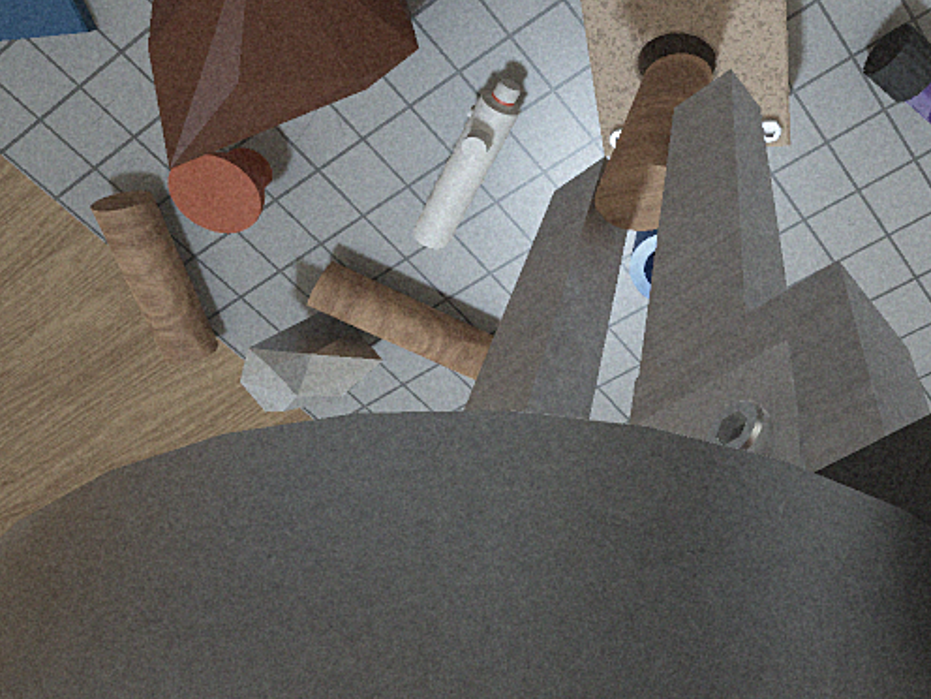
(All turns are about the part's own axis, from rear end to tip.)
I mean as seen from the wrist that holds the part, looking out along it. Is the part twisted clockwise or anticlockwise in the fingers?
Clockwise

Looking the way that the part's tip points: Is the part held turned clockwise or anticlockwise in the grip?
Clockwise
